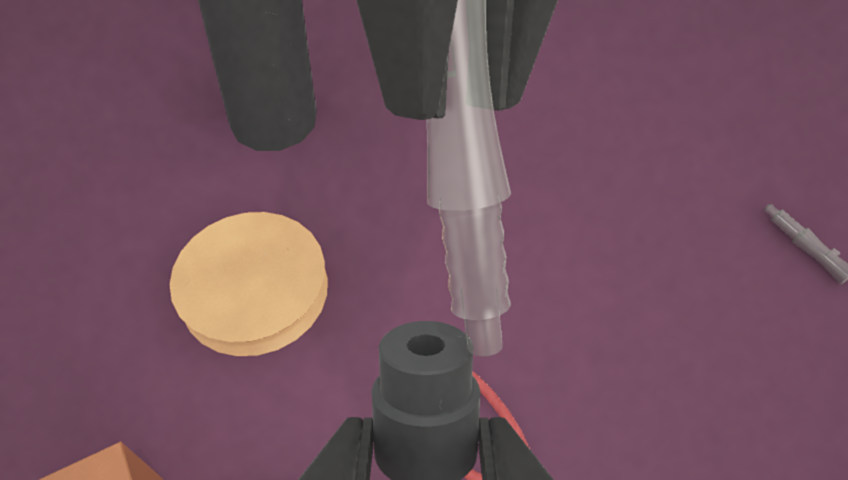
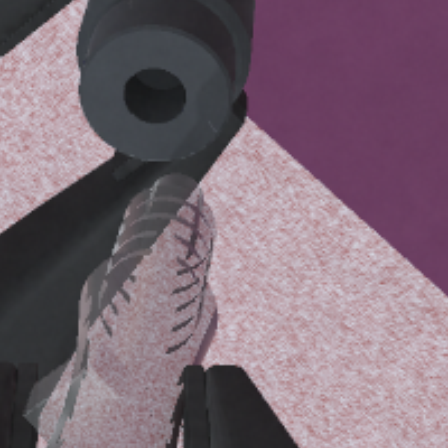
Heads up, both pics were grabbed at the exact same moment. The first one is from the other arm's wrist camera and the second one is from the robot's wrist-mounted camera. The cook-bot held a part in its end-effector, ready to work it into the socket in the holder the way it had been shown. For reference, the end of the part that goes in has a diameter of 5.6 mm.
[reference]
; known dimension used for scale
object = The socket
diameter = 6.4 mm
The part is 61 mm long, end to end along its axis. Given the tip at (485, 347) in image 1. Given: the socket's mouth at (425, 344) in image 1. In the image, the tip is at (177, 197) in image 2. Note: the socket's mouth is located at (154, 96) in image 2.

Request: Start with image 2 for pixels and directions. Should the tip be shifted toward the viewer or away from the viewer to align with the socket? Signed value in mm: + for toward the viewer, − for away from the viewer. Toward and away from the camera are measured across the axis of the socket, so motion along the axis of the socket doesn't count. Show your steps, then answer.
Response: Image 2: tip at (177, 197), socket at (154, 96)
Image 1: tip at (485, 347), socket at (425, 344)
Let g be the gap along the axis, d the offset away from image 2's camera, and s the offset to the right in image 2
s ≈ 4.0 mm
In image 2 it looks 9.8 mm out along the axis: 0.48 g + 0.88 d - 0.02 s = 9.8
In image 1 it looks -0.5 mm out along the axis: 0.83 g - 0.42 d + 0.36 s = -0.5
Solving: g = 2.6 mm, d = 9.8 mm
Answer: +9.8
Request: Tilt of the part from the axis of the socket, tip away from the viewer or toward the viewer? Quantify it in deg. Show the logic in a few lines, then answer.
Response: If it were straight, the part would be seen about 32° from end-on
It's seen about 24° from end-on
Its tail end leans 32 - 24 = 8° toward the viewer, so its tip points away from the viewer
Answer: Away, 8 degrees
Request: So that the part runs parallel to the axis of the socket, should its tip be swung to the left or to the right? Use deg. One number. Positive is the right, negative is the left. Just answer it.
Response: -3
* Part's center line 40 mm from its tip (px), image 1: (457, 95)
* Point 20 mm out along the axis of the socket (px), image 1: (425, 236)
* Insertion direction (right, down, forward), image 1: [0.00, 0.90, 0.44]
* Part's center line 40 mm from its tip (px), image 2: (126, 400)
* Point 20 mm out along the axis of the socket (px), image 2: (134, 200)
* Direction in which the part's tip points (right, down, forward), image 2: [0.16, -0.27, 0.95]
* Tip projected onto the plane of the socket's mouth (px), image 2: (179, 184)
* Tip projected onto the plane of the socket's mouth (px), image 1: (484, 361)
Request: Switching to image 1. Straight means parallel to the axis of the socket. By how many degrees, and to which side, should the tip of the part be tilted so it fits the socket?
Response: 8° to the left
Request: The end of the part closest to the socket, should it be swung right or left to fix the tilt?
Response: It should be swung left.
